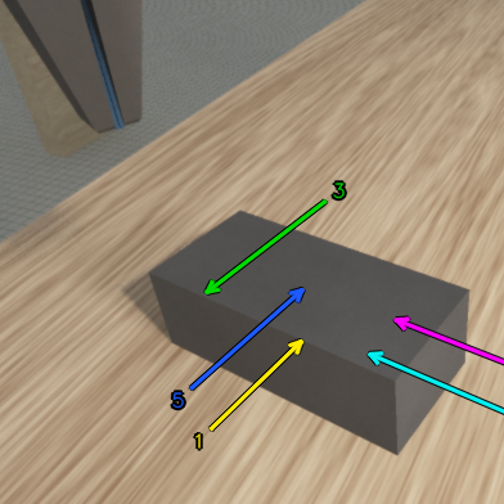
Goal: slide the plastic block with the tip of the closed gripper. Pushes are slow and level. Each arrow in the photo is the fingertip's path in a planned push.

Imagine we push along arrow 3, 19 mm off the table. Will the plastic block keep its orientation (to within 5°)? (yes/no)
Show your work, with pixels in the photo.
The push goes from (324, 201) to (207, 291).
In the photo, it goes mostly left.
The center of mass is at (309, 318).
The push's line passes above the center of mass.
Pushing left, above the center of mass, turns it counterclockwise.
Answer: no
